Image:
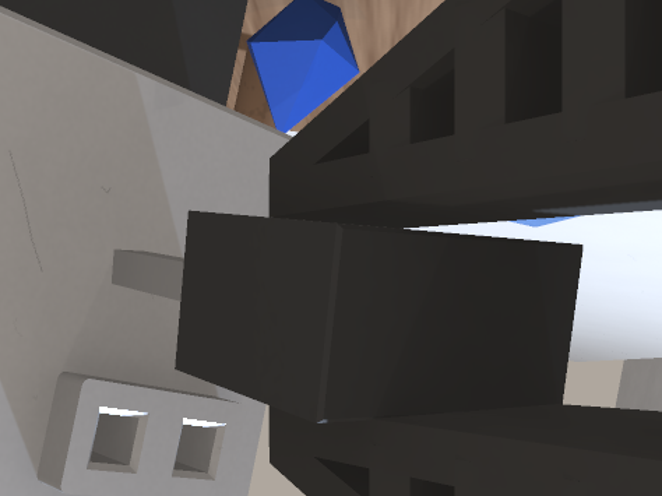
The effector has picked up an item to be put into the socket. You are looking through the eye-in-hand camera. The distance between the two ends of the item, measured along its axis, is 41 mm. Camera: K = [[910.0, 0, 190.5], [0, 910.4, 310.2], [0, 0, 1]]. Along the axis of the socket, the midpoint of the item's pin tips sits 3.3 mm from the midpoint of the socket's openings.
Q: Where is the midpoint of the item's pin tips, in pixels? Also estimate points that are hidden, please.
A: (176, 269)

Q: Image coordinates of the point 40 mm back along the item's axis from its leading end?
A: (458, 325)

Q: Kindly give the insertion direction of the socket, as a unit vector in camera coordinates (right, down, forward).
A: [-0.63, -0.10, 0.77]

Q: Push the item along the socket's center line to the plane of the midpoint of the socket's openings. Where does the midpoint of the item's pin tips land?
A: (158, 267)

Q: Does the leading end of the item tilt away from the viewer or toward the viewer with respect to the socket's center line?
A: Away

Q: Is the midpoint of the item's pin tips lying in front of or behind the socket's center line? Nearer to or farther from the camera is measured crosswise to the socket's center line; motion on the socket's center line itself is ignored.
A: In front

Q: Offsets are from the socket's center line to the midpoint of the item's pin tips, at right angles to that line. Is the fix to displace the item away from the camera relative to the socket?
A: Yes

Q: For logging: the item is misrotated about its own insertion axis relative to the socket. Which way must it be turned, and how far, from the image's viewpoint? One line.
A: clockwise 11 degrees

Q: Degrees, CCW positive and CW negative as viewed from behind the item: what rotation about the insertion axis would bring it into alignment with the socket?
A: -11°

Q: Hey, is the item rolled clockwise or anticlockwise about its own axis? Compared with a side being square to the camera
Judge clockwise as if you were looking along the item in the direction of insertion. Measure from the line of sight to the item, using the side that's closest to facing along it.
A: Anticlockwise

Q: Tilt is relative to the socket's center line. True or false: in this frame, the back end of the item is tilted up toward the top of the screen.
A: False
